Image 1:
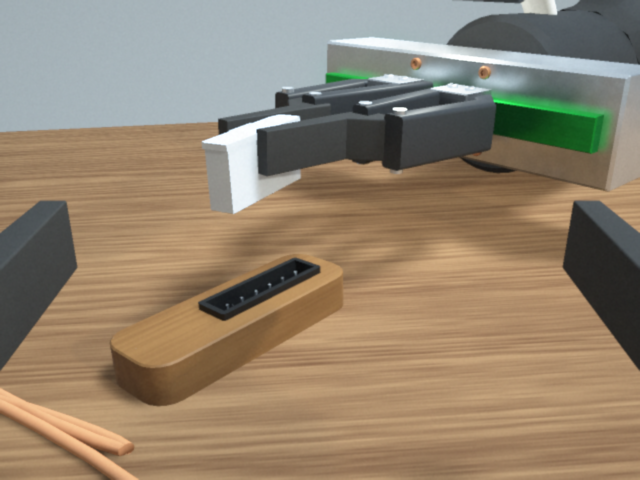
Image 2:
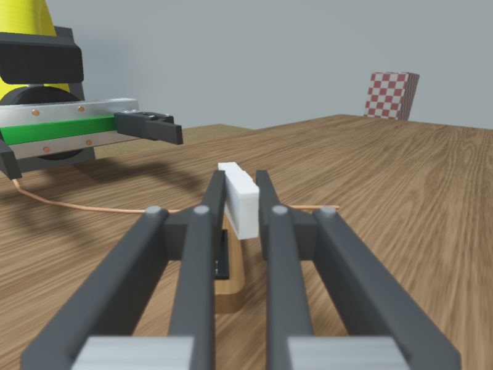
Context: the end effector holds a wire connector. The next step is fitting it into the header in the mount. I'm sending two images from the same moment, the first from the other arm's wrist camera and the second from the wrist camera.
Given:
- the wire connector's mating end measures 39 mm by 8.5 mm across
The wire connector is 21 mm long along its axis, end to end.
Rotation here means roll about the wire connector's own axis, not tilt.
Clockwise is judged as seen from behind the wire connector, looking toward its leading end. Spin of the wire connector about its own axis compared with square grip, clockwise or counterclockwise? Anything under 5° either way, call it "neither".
counterclockwise

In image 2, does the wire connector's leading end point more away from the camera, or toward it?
away

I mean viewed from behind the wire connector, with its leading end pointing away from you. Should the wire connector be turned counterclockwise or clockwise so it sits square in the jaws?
clockwise
